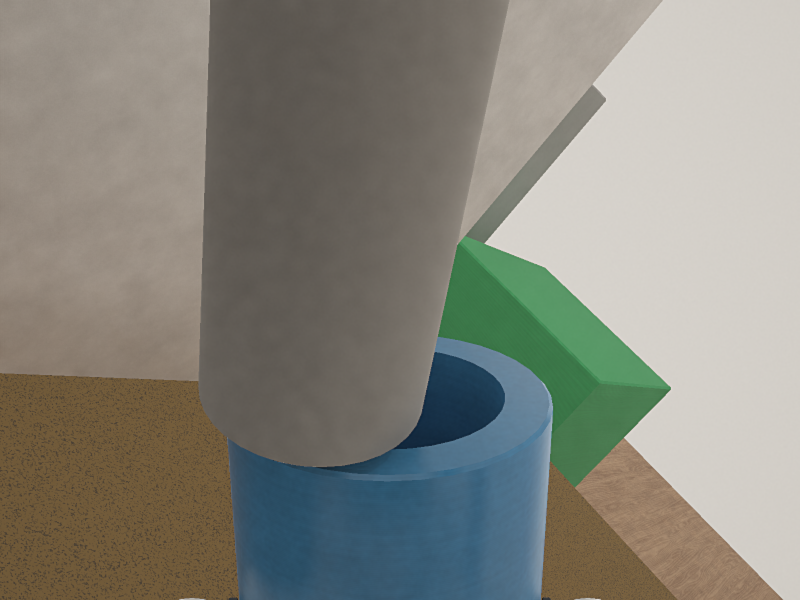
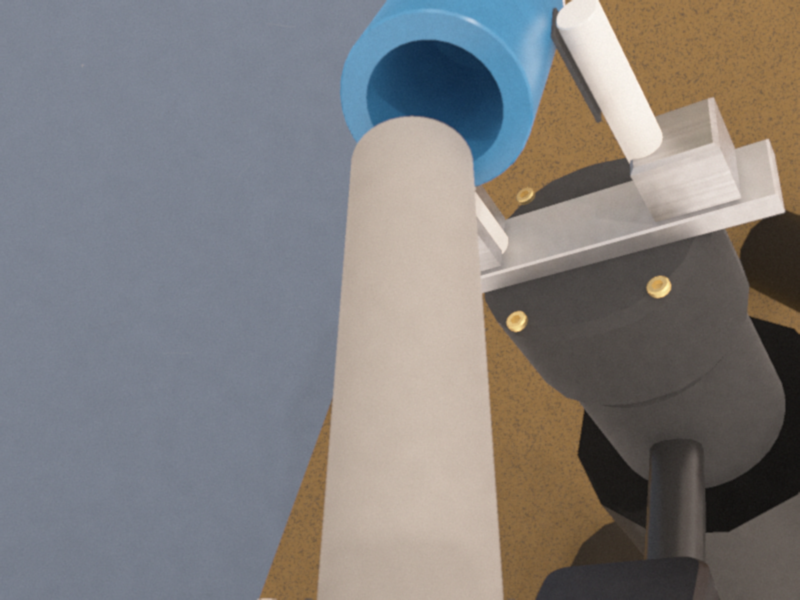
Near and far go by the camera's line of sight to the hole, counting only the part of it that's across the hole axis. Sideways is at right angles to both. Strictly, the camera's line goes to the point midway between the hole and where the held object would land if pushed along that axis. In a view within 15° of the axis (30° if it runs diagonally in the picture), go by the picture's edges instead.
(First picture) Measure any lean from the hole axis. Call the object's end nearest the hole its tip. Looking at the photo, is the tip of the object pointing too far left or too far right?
It's pointing too far left.
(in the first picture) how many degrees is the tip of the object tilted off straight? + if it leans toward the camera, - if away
-14°
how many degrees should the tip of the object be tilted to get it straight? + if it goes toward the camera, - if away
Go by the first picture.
+14°
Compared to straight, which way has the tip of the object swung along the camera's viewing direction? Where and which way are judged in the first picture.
Away from the camera
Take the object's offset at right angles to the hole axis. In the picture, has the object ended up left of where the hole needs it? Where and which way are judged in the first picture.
Yes
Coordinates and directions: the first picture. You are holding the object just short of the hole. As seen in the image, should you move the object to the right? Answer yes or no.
Yes
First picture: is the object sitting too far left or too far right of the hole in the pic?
too far left
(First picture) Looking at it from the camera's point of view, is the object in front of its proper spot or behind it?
front
